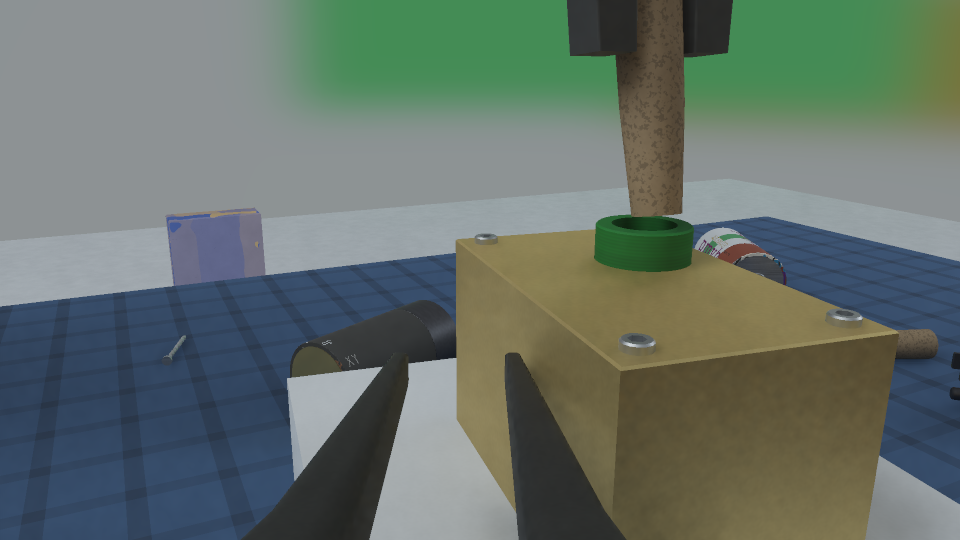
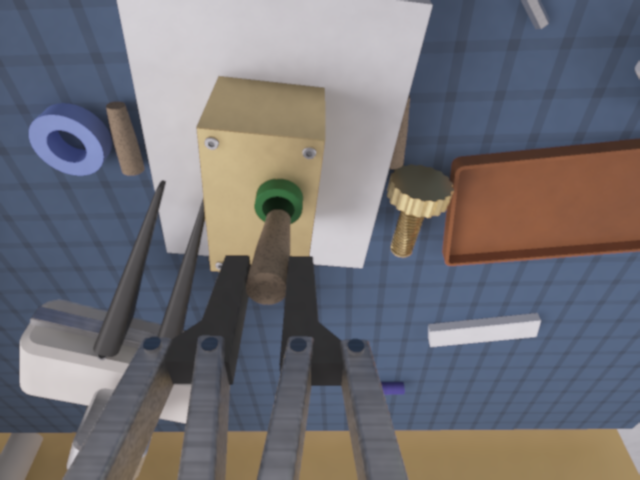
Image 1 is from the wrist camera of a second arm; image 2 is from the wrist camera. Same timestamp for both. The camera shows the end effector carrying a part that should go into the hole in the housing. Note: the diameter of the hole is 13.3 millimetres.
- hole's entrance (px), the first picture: (644, 223)
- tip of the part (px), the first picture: (656, 214)
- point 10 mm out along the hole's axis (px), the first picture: (647, 174)
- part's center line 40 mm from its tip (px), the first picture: (647, 7)
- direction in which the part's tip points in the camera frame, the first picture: [0.07, 0.99, 0.11]
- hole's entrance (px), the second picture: (278, 209)
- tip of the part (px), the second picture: (278, 220)
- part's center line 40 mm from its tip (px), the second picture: (267, 283)
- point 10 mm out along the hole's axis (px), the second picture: (276, 225)
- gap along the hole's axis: 3 mm
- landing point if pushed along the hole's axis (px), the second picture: (278, 216)
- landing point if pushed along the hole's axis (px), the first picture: (655, 227)
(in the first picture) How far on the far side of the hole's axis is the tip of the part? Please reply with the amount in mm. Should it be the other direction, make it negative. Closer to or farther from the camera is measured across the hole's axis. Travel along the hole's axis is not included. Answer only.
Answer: -3
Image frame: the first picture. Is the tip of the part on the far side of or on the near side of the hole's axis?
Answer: near side
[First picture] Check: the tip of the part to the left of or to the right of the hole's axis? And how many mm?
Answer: right, 2 mm
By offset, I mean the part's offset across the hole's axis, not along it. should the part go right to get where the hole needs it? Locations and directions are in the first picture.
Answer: no
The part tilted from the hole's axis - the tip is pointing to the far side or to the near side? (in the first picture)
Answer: near side
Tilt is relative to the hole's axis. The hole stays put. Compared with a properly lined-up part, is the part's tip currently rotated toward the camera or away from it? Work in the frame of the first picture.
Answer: The tip is rotated 8° toward the camera.
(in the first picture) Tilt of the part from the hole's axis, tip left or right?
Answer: right
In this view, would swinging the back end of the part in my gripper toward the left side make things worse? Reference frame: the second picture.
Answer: Yes
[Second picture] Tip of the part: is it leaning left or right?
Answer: Right.
